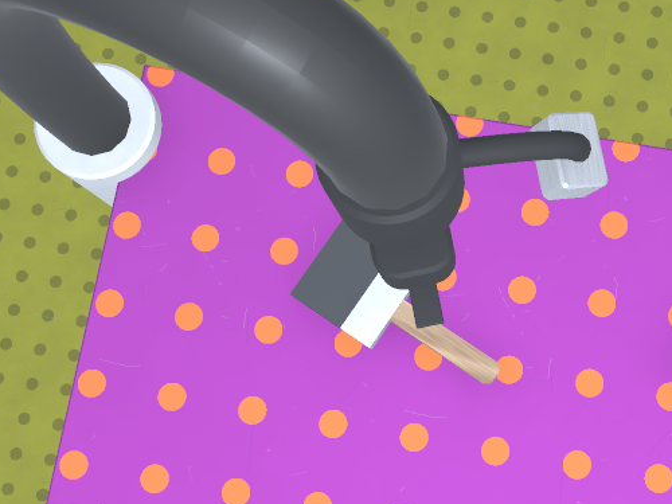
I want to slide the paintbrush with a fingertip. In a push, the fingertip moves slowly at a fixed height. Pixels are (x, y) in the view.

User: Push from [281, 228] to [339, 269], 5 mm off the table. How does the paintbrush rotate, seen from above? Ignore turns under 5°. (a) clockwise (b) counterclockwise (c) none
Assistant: c
